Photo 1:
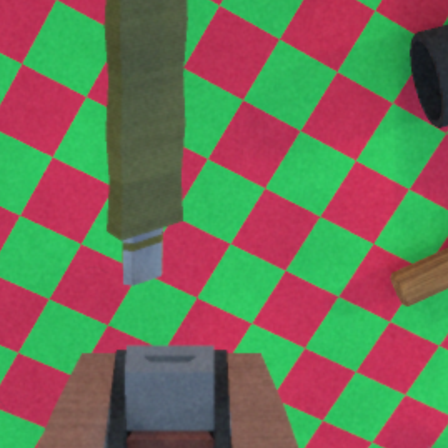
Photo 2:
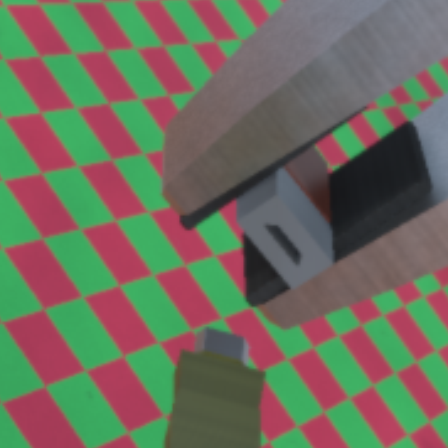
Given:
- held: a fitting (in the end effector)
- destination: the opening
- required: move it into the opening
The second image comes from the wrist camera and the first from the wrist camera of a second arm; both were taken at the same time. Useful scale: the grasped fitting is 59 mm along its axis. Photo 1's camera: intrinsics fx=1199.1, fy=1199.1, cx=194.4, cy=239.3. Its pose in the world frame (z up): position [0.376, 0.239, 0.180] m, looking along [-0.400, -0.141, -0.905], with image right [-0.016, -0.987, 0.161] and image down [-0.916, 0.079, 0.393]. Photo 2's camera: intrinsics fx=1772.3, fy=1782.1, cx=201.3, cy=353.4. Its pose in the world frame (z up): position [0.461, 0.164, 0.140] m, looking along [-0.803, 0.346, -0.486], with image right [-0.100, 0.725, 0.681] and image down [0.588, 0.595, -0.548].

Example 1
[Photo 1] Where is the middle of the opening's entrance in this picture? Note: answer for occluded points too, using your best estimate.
[169, 358]

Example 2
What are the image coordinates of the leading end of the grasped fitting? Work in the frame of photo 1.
[145, 279]

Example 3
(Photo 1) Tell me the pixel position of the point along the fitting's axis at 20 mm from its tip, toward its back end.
[146, 115]

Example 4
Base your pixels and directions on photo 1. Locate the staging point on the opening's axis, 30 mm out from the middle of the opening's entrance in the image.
[166, 102]

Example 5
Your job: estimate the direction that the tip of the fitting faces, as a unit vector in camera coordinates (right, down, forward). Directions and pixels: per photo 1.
[-0.02, 0.89, 0.46]

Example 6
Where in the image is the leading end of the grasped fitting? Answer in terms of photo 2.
[224, 335]

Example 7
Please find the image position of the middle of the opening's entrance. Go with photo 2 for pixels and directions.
[285, 243]

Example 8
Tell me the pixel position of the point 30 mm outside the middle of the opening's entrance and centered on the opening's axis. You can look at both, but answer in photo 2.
[287, 413]

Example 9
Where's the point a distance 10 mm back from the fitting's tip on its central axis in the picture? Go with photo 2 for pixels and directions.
[218, 390]

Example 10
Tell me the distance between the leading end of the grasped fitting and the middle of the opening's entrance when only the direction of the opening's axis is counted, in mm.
4.3

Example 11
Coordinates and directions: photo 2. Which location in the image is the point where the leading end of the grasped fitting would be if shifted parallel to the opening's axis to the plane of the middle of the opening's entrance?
[225, 313]

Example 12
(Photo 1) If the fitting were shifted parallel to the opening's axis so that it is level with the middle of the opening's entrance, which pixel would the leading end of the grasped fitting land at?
[145, 311]

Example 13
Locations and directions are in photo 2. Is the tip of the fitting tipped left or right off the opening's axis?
right

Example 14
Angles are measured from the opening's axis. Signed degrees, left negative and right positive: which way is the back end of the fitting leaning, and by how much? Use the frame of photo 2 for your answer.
-2°

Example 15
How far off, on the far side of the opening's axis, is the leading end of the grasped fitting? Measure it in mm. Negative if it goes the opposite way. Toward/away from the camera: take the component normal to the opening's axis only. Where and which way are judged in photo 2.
8.2

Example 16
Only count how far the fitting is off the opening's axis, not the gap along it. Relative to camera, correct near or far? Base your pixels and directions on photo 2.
Near

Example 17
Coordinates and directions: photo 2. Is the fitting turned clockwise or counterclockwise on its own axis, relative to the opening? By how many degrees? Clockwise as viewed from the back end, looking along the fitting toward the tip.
37 deg counterclockwise

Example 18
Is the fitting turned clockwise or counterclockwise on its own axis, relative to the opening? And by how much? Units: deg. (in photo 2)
37 deg counterclockwise

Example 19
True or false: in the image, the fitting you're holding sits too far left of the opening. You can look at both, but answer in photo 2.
True

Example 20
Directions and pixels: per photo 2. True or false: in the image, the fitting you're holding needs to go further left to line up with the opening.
False

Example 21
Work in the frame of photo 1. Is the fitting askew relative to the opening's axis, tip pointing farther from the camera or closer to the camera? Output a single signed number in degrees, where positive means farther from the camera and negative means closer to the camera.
-1

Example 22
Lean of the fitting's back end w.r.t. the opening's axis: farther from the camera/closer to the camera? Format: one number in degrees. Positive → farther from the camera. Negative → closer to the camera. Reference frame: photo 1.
1
